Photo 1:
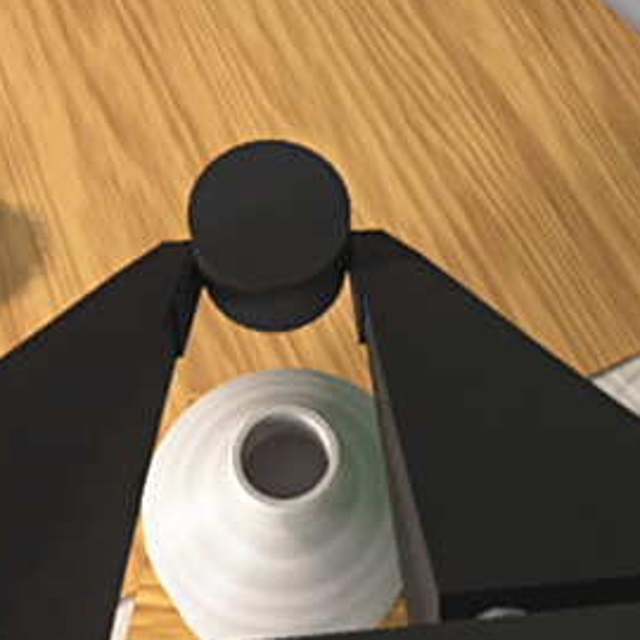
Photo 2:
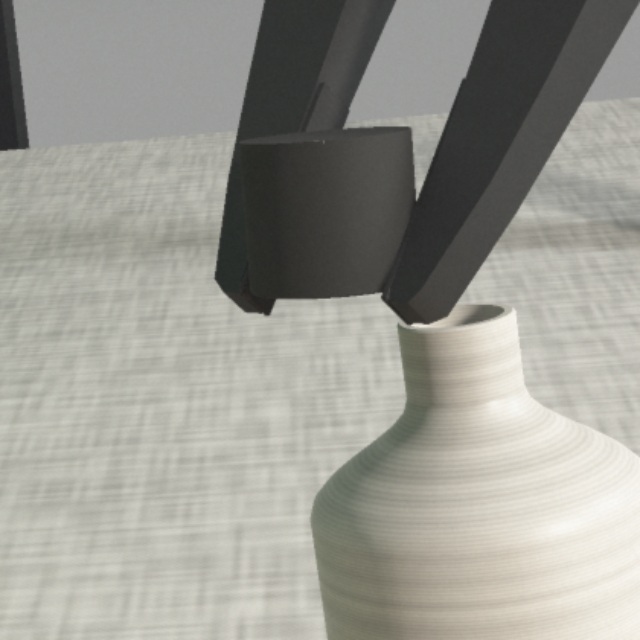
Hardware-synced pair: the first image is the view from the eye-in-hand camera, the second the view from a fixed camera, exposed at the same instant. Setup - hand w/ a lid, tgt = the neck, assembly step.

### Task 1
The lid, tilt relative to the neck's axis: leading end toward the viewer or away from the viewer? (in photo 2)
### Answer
toward
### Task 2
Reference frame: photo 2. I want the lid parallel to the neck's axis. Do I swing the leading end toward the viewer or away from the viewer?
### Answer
away
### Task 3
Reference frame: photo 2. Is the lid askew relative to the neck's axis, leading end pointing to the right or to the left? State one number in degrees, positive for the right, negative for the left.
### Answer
-4
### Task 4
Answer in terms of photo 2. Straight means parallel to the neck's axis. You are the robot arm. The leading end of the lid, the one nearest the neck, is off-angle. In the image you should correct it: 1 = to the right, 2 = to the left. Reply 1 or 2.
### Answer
1
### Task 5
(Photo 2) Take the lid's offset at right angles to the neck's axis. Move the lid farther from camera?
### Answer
Yes
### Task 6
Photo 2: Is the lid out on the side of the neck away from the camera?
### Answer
No
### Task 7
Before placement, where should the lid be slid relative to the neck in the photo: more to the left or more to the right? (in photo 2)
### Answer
It should be slid more to the right.
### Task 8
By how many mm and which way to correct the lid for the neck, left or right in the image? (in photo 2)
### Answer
18 mm right
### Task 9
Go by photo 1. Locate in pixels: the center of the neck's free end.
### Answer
[285, 455]
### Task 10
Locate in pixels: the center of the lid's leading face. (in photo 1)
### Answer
[274, 264]
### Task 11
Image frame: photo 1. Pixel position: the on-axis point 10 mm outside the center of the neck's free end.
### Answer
[284, 437]
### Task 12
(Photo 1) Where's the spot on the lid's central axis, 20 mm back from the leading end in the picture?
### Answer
[270, 218]
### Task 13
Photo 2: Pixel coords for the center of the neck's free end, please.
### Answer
[455, 315]
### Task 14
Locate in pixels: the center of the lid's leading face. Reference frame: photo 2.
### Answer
[335, 286]
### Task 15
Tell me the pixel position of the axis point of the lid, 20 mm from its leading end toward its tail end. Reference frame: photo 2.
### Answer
[326, 153]
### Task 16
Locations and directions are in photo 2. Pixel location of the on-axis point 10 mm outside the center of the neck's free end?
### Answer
[448, 255]
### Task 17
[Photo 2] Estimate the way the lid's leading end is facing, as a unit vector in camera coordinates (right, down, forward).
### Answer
[0.09, 0.98, 0.17]
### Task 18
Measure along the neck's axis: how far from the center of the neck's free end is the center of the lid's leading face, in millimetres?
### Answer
12 mm
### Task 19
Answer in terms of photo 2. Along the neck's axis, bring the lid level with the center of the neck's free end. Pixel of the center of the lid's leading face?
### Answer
[346, 365]
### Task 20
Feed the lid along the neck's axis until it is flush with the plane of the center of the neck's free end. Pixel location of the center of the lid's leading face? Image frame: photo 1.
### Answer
[276, 294]
